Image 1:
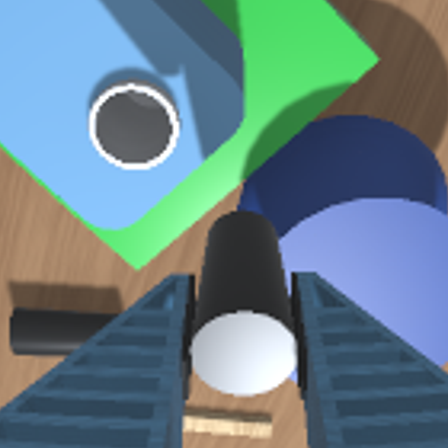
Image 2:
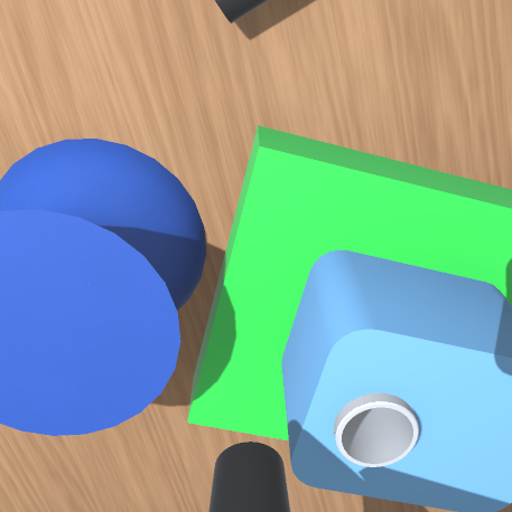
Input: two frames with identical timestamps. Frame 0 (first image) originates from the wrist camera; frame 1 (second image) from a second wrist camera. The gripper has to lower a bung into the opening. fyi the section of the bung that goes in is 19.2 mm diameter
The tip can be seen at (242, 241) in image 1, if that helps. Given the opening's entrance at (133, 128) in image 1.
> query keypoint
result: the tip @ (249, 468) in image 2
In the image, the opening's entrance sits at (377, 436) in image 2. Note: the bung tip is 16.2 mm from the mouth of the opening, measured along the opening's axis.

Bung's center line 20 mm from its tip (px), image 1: (242, 285)
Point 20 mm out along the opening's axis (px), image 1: (121, 159)
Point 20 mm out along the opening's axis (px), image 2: (394, 493)
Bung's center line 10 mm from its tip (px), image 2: (249, 501)
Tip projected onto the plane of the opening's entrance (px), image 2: (249, 423)
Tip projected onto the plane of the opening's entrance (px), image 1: (241, 211)
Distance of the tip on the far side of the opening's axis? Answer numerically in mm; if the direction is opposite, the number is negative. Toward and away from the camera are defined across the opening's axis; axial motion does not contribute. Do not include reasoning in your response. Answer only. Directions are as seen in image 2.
-11
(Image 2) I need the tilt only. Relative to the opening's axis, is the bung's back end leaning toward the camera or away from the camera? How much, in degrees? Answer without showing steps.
0°
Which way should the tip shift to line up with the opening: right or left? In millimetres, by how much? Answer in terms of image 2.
Right, 34 mm
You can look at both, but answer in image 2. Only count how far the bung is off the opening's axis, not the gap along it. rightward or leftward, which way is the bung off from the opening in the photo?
leftward
